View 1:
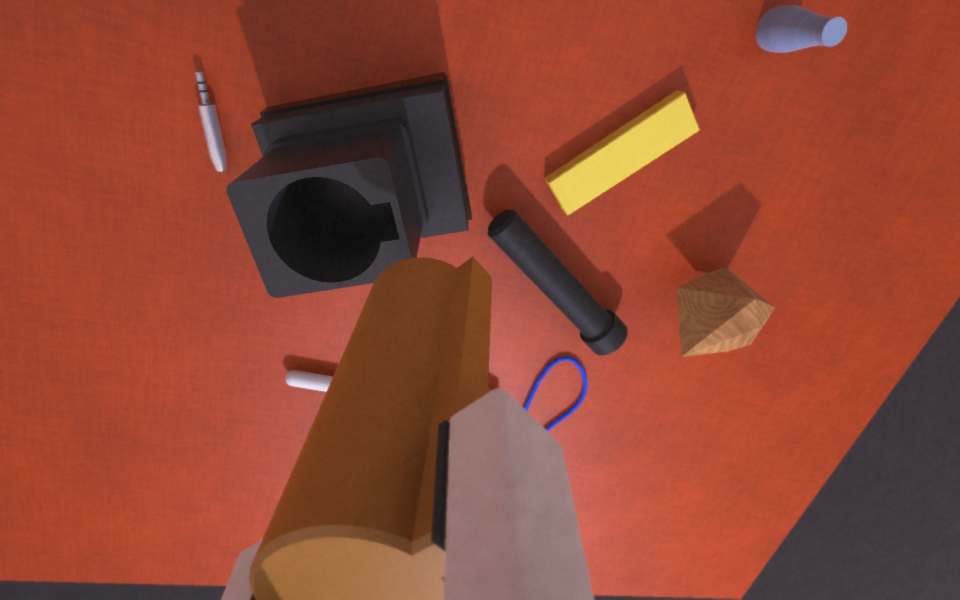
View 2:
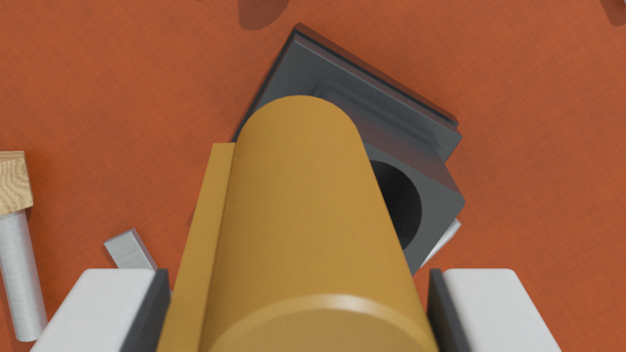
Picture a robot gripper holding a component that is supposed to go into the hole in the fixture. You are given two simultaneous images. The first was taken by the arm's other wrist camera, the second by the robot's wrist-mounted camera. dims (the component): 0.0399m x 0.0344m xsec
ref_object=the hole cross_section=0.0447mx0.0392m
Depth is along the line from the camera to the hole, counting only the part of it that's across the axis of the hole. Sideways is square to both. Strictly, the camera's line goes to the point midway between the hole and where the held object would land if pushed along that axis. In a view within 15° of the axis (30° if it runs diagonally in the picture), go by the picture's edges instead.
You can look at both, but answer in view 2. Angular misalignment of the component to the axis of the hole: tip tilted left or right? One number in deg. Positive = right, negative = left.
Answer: -3
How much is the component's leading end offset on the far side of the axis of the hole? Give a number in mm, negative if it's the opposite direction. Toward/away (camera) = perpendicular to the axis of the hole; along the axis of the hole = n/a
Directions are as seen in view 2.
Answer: -33.9
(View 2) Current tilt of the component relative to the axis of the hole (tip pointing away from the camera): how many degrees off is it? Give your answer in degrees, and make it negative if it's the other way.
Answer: -2
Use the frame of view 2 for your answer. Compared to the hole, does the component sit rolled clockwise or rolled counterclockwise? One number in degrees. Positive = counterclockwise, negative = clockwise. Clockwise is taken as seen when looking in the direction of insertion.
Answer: 30
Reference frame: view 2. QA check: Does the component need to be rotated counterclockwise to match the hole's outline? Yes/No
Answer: No
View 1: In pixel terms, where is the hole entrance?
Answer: [324, 232]
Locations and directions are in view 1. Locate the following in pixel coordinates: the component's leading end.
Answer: [425, 306]
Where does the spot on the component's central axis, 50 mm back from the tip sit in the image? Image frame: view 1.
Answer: [398, 417]
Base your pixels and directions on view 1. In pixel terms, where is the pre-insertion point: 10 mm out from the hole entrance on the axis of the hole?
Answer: [317, 243]
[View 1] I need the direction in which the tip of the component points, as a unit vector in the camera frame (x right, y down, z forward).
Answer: [0.04, -0.50, 0.86]
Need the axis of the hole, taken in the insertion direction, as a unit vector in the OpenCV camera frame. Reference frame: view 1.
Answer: [-0.02, -0.50, 0.87]
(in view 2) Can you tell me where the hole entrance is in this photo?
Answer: [363, 214]
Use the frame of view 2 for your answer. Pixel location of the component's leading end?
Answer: [299, 155]
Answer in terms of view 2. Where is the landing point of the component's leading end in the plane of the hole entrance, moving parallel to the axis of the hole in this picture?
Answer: [301, 122]
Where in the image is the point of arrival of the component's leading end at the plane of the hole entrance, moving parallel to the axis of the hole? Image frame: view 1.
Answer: [431, 262]
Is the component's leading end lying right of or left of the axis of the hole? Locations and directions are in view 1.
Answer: Right
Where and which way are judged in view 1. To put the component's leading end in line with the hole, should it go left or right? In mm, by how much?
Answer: Left, 38.2 mm
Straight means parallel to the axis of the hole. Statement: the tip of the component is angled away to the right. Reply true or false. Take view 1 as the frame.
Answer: true
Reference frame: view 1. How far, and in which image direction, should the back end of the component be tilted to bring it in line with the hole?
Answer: 3° to the right
